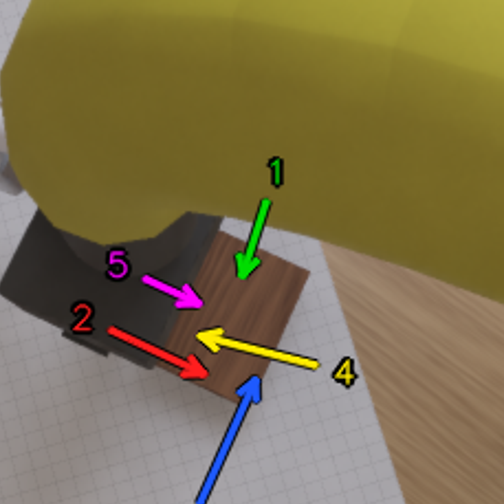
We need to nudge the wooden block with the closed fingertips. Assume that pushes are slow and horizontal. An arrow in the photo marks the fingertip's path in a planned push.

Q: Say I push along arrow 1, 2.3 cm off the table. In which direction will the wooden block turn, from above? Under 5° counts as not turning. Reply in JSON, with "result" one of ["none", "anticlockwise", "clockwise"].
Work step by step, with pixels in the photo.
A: The push goes from (266, 202) to (242, 275).
In the photo, it goes mostly down.
The center of mass is at (228, 318).
The push's line passes through the center of mass.
Pushing down, through the center of mass, slides it with almost no turn.
Answer: {"result": "none"}
